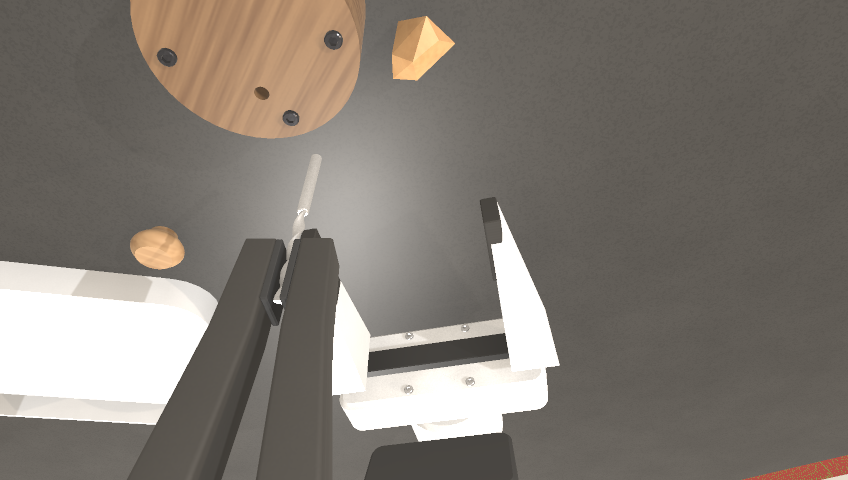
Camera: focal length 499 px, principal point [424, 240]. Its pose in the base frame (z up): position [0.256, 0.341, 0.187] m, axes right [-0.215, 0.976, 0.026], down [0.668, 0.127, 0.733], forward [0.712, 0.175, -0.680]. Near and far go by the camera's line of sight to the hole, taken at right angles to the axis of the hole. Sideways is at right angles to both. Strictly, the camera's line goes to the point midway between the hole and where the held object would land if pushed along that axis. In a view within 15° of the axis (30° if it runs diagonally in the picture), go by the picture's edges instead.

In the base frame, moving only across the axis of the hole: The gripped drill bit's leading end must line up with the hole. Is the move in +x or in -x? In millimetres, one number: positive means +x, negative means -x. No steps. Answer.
-17.2

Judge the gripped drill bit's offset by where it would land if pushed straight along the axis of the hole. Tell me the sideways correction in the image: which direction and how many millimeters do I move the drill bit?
Left, 23.2 mm

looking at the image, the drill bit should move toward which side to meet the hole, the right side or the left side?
the left side

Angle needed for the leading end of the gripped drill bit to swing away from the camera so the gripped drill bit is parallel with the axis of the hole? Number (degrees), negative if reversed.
+1.6

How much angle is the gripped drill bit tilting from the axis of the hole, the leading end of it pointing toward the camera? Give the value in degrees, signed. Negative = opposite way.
+1.6

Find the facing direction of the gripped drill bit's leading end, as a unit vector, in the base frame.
[-0.02, 0.04, -1.00]

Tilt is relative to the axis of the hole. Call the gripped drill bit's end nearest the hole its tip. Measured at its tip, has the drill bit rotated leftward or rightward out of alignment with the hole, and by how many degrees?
Rightward, 1.9°

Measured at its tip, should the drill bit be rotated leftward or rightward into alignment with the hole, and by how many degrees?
Leftward, 1.9°

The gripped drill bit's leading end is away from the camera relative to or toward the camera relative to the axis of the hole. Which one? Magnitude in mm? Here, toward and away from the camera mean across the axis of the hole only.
13.2 mm away

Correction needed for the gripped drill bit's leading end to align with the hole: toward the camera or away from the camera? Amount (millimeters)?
13.2 mm toward
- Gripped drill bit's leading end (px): [316, 157]
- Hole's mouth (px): [261, 93]
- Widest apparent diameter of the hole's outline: 16 px
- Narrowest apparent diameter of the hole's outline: 12 px
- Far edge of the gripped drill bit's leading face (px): [315, 161]
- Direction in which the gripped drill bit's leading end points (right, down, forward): [0.02, -0.74, 0.67]
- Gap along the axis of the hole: 8.0 mm
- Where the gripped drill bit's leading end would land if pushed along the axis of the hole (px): [319, 143]
